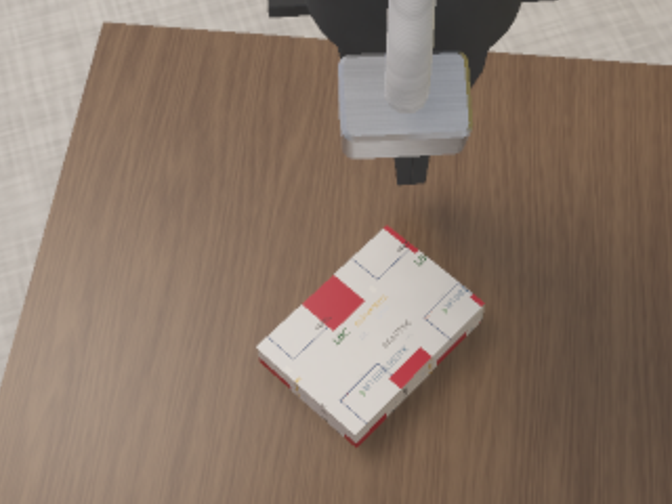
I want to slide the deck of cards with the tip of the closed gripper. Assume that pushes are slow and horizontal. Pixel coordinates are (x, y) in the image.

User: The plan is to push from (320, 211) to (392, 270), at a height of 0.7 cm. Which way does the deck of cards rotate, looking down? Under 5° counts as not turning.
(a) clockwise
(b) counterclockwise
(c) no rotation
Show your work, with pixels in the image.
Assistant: In the image, it goes mostly right.
The center of mass is at (372, 332).
The push's line passes above the center of mass.
Pushing right, above the center of mass, turns it clockwise.
Answer: a
